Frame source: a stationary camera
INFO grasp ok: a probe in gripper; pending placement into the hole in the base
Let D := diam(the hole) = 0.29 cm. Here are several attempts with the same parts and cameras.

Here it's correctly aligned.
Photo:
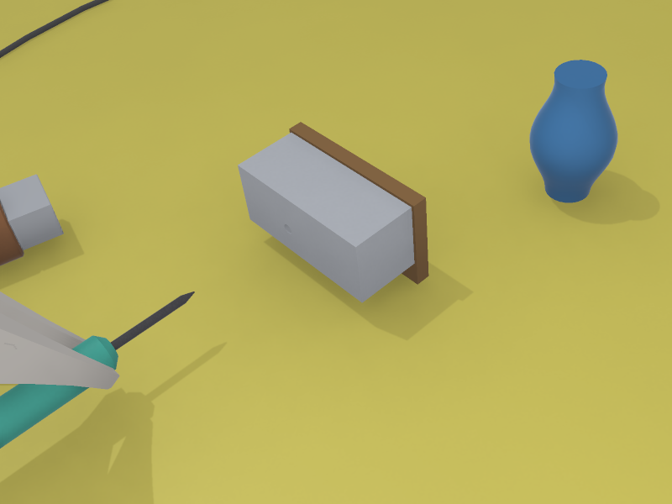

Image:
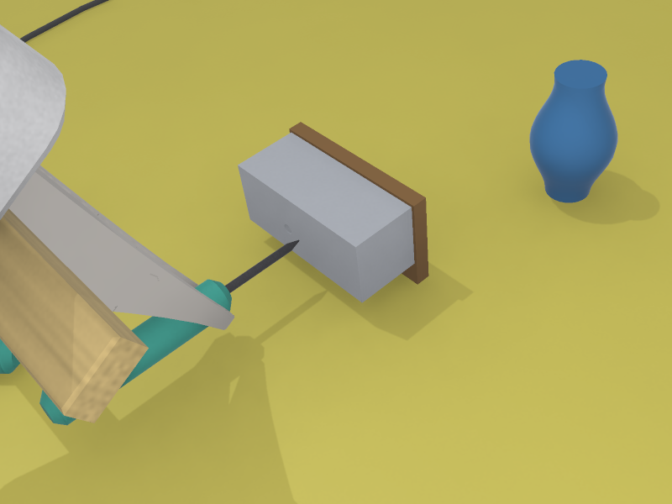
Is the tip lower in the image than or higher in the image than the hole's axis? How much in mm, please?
lower, 4.0 mm

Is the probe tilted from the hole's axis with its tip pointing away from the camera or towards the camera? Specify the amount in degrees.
0 degrees
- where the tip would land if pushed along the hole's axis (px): [301, 238]

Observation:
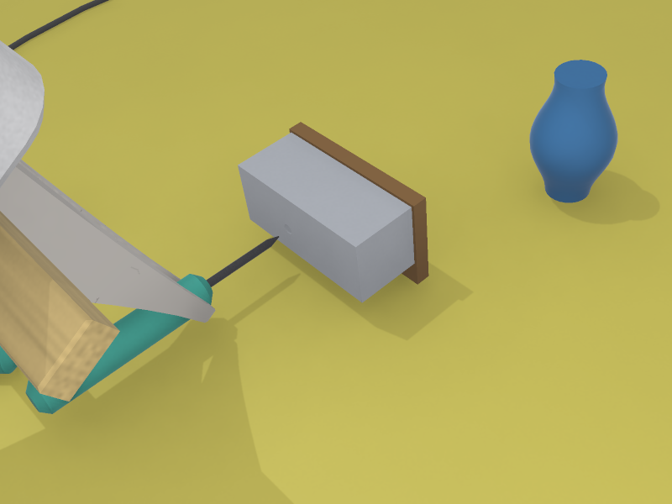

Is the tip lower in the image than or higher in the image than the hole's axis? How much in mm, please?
lower, 0.3 mm

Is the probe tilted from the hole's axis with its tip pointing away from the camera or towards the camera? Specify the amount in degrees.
0 degrees
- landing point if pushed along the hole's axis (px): [282, 233]
